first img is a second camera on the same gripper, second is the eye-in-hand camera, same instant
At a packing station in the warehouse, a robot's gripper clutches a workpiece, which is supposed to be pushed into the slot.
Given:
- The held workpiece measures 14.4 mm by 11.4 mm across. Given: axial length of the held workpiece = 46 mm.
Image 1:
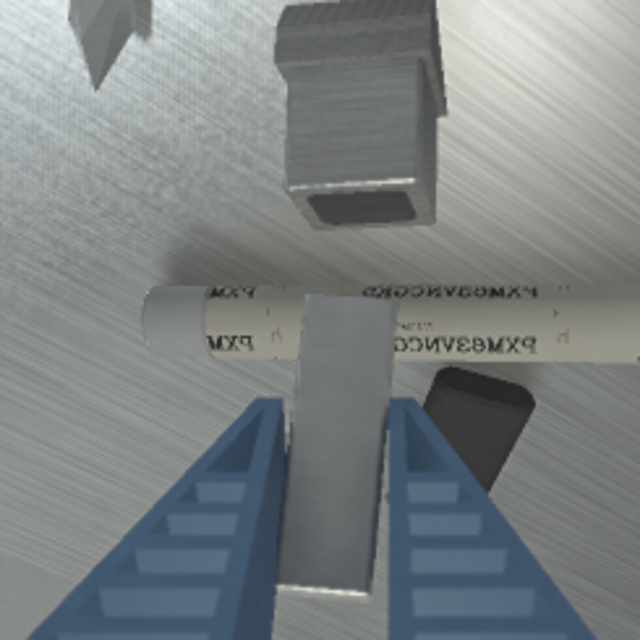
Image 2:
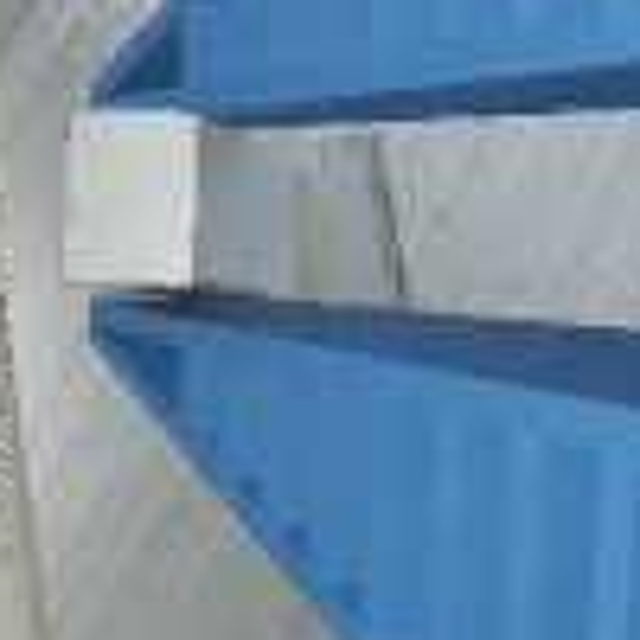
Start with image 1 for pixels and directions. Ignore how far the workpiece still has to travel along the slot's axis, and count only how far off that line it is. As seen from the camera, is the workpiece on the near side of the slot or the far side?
near
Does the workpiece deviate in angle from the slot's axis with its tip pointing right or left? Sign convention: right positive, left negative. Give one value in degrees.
+4
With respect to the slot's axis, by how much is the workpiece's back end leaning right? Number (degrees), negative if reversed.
-4
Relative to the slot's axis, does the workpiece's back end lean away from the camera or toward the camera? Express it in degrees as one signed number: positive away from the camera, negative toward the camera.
-6
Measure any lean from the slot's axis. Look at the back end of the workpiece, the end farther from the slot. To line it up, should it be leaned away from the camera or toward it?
Away
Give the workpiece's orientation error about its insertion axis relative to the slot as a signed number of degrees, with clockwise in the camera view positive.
11°
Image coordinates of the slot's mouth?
[362, 208]
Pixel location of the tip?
[352, 308]
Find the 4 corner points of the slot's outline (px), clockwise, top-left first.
[303, 195], [405, 189], [419, 220], [324, 225]
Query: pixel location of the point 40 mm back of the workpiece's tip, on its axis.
[326, 559]
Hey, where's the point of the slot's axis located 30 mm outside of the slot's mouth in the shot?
[358, 388]
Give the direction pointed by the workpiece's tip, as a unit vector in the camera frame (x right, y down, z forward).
[0.09, -0.97, 0.22]
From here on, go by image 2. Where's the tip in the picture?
[244, 233]
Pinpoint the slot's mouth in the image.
[261, 242]
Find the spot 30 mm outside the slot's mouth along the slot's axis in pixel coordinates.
[172, 245]
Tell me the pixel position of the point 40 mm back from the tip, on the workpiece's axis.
[147, 202]
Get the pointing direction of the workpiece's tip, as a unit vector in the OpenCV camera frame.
[0.31, 0.09, 0.95]
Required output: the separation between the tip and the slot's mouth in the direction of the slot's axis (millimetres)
18.0 mm
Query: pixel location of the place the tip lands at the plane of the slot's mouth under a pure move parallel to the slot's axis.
[291, 232]
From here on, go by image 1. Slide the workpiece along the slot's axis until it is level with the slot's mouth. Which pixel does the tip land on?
[355, 199]
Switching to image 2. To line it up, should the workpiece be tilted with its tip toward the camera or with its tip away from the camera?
Tilt it 7° with its tip toward the camera.
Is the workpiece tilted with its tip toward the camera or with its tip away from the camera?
It's tilted 7° with its tip away from the camera.
